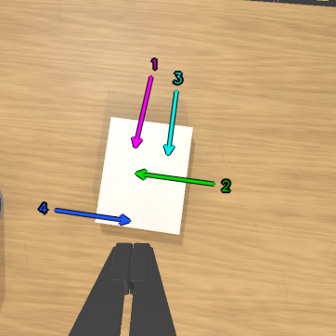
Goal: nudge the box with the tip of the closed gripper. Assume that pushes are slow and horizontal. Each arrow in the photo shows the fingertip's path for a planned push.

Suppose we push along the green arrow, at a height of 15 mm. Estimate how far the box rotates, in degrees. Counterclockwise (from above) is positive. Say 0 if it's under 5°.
0
